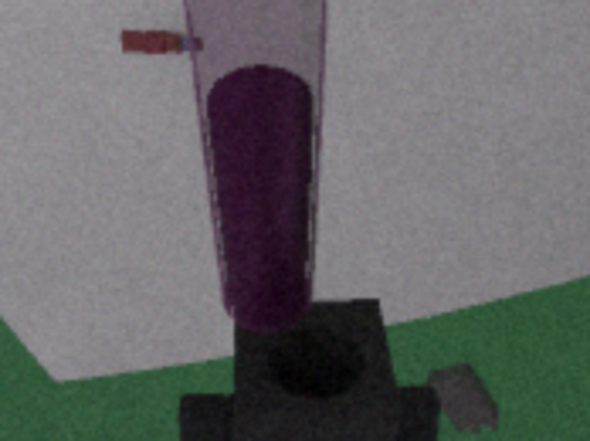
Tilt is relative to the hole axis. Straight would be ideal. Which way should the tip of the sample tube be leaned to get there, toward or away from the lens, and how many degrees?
Toward the lens, 18°
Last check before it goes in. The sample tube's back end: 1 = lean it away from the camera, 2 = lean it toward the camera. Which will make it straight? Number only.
1
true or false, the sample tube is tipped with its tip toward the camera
false
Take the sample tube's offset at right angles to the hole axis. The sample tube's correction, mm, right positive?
12.0 mm
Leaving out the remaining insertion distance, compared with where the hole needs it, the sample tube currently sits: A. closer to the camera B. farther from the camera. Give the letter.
B
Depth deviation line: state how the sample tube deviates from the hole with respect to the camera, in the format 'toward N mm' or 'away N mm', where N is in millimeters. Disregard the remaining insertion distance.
away 7.4 mm
